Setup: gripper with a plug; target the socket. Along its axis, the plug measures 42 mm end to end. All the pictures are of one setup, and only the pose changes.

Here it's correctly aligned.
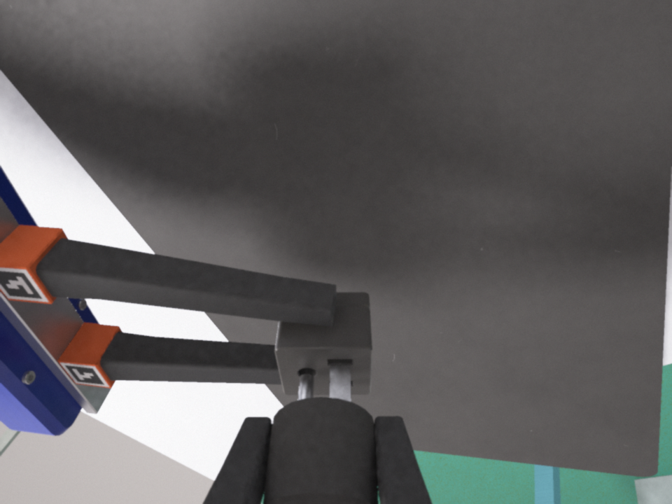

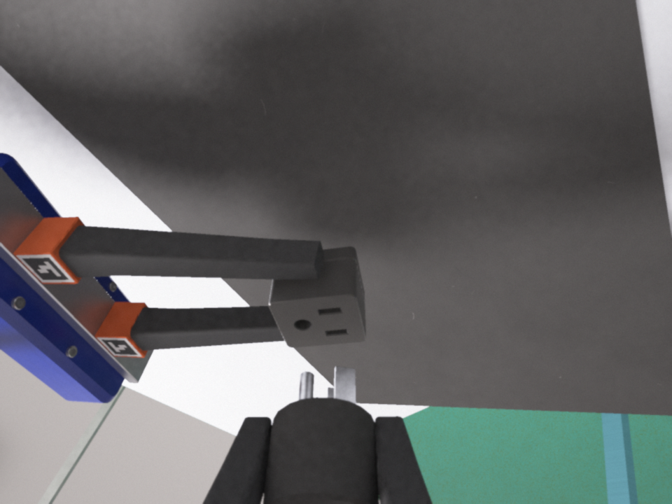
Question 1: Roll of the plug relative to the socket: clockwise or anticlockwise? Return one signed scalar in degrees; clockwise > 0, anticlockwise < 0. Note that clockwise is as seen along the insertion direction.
22
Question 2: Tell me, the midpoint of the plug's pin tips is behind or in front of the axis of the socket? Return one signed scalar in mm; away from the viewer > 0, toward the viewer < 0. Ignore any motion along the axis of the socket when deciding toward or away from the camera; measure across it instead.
1.3
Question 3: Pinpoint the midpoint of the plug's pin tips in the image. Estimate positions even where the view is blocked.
[325, 376]

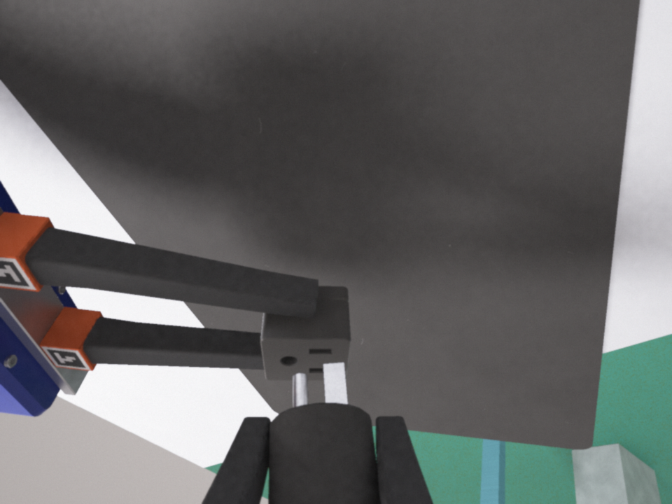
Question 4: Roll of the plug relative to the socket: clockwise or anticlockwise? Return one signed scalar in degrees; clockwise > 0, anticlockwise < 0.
-5
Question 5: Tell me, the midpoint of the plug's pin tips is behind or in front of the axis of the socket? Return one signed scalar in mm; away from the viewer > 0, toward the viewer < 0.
-9.9
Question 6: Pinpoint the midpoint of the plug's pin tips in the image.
[318, 373]

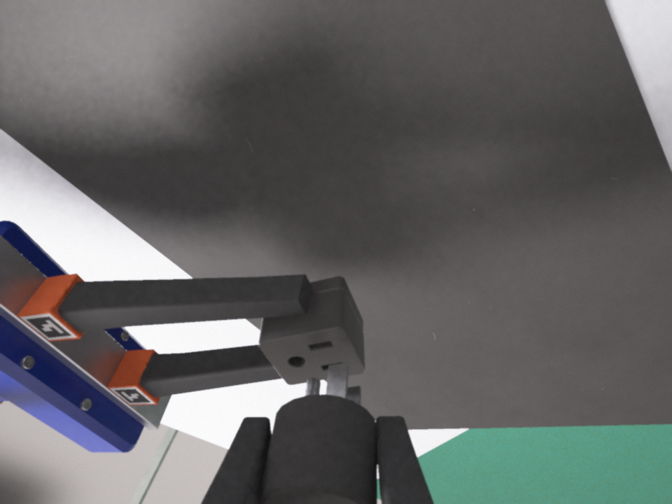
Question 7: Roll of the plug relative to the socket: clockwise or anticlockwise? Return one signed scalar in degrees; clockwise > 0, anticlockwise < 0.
-2
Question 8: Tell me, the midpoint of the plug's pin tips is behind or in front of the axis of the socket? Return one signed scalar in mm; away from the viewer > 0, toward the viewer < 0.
-1.9
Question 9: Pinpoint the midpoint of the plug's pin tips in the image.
[330, 378]

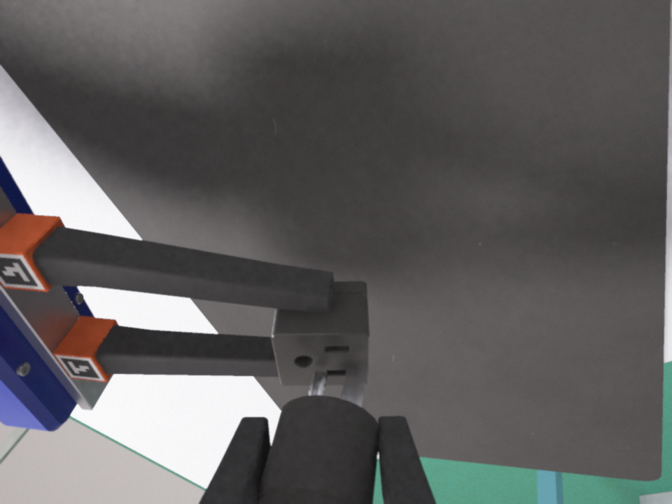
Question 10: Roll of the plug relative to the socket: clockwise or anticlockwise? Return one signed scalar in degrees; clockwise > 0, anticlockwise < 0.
8
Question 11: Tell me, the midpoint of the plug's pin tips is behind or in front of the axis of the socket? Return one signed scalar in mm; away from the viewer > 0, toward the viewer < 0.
4.2
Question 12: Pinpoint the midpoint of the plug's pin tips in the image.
[338, 377]

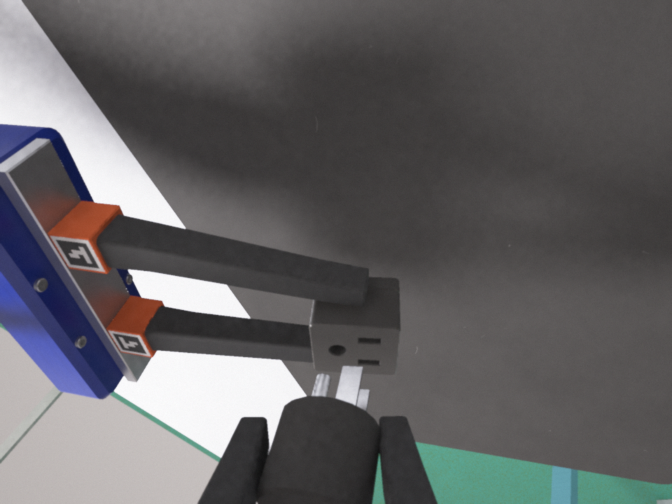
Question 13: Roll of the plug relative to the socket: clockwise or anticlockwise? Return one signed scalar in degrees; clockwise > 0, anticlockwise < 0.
-10
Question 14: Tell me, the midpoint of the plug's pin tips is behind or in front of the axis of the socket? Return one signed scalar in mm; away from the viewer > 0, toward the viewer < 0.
-2.7
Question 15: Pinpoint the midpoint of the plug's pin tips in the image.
[341, 377]

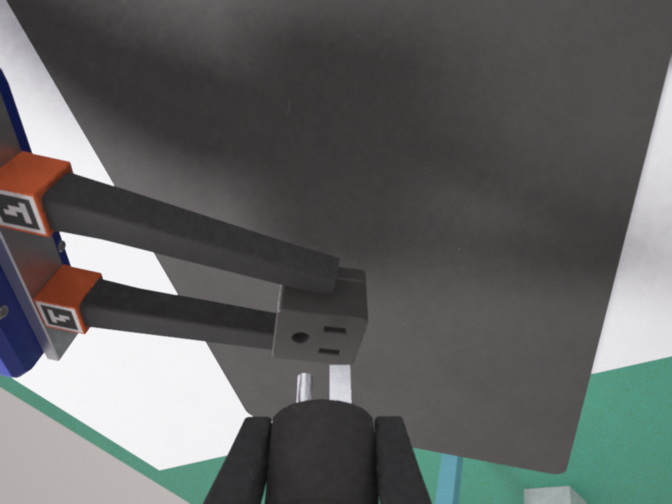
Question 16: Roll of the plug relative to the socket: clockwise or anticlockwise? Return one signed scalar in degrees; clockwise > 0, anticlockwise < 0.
-8
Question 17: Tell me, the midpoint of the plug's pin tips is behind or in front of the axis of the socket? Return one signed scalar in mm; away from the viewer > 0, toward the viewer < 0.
0.2
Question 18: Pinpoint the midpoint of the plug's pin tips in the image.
[323, 375]
